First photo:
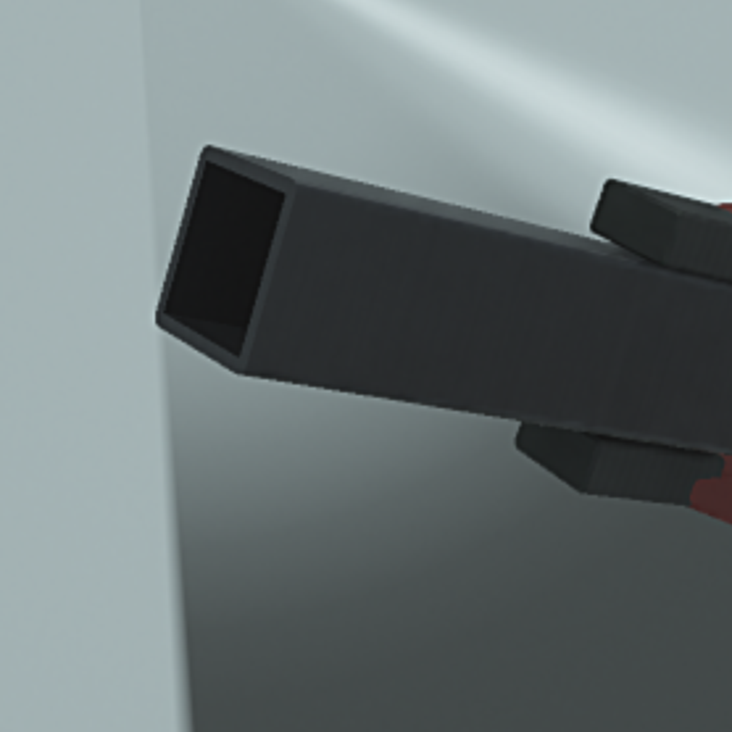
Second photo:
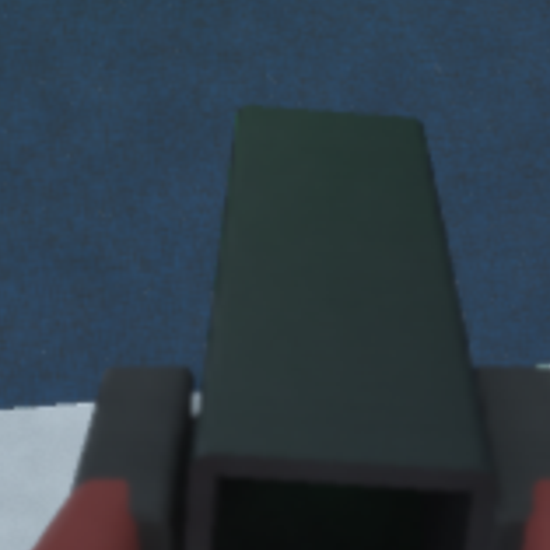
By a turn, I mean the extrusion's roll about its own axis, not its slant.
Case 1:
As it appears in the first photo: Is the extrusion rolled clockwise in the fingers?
No
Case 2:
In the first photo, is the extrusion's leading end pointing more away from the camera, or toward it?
Toward
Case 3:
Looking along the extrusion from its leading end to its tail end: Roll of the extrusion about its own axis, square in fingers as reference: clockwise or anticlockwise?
Anticlockwise
